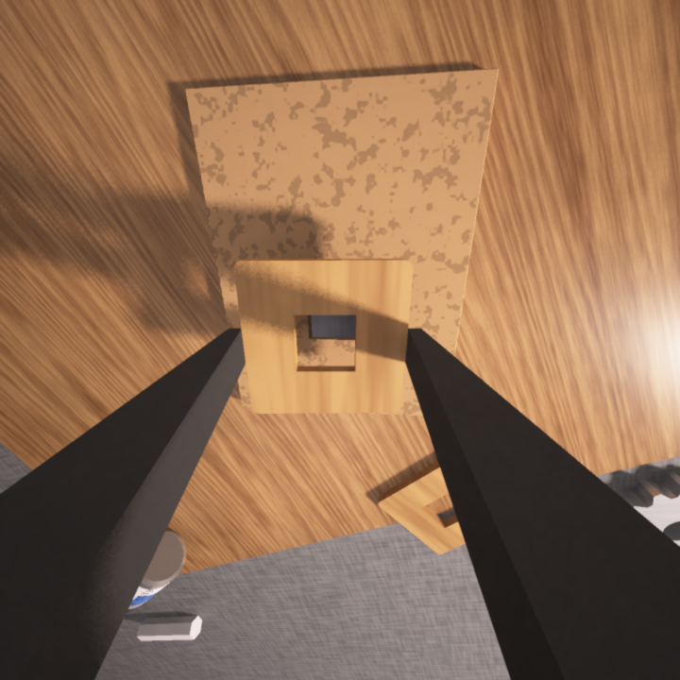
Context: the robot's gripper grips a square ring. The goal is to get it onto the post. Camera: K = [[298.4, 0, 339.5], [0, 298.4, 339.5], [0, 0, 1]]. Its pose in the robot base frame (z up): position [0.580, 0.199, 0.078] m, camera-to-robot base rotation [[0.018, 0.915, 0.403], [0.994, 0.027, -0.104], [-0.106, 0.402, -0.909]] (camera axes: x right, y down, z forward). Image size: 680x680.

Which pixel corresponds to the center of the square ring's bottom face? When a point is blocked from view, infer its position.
[325, 339]

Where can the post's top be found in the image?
[333, 316]

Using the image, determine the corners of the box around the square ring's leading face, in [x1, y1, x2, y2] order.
[237, 258, 410, 406]

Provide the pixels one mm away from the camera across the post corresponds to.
2.6

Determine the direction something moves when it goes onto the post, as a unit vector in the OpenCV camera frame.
[0.11, -0.40, 0.91]

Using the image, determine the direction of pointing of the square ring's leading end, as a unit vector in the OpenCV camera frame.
[-0.01, -0.37, 0.93]

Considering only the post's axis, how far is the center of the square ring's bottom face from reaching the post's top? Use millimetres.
6.0 mm

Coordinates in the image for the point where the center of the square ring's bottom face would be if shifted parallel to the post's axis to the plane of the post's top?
[328, 332]

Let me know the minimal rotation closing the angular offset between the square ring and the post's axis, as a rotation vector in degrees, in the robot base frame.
[7, 2, 0]

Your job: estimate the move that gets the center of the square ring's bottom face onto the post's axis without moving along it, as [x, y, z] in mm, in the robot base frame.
[-6.5, 2.2, 0.0]

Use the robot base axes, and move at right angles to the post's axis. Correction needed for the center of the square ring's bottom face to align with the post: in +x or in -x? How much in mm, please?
6.5 mm -x

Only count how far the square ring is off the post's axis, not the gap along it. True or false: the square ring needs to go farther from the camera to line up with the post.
False

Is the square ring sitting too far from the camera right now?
Yes

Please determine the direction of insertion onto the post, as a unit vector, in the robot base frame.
[0.00, 0.00, -1.00]

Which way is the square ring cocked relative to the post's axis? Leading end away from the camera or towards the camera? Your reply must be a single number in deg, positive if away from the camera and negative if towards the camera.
4.6

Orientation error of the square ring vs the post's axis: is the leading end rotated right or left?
left
